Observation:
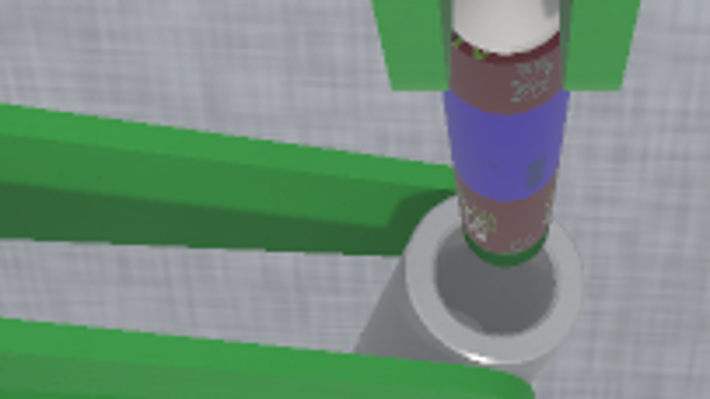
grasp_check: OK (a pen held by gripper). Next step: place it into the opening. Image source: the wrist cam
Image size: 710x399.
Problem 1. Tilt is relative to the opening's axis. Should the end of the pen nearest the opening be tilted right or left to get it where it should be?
left
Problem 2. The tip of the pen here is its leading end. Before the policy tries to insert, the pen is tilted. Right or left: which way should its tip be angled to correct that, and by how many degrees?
Left, 13 degrees
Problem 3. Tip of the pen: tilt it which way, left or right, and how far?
13° to the left
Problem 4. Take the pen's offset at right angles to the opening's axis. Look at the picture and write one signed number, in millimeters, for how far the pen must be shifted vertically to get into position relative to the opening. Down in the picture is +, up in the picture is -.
+4.4 mm
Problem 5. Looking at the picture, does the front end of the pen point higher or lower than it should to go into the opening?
higher
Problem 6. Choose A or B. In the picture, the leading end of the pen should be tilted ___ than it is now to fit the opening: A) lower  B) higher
A
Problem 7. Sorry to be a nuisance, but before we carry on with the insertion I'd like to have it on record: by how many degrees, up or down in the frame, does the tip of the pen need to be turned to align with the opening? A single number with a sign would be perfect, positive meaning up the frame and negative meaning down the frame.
-16°
